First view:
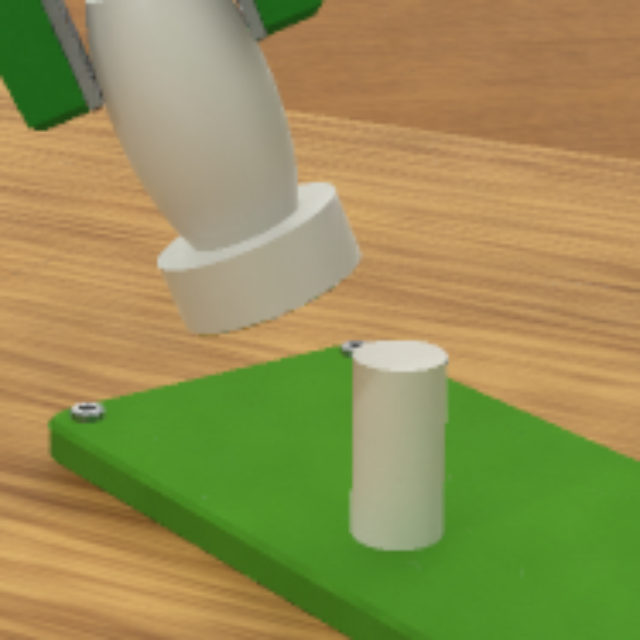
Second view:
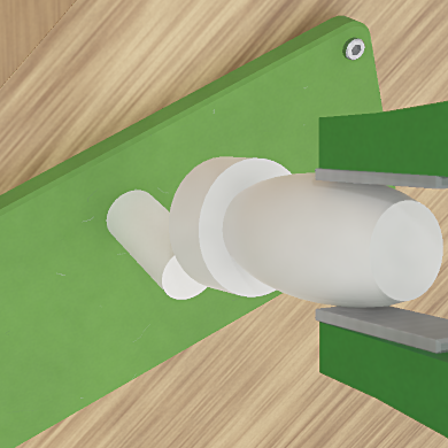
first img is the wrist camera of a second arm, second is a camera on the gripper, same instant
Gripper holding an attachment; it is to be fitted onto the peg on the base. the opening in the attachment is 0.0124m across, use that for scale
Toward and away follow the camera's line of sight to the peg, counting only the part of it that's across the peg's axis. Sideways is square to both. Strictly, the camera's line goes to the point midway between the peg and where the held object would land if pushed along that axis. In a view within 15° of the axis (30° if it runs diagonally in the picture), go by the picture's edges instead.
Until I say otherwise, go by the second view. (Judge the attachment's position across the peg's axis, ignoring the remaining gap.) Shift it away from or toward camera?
Away

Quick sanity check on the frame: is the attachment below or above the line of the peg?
Above

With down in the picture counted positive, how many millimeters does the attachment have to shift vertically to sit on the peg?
10 mm

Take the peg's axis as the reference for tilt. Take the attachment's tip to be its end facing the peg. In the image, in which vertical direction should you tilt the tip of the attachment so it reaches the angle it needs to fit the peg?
Up

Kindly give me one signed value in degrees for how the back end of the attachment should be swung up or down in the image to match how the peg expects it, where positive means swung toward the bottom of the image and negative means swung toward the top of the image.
+19°

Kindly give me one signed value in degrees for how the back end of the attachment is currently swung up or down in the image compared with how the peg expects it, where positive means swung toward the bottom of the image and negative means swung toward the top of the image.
-19°
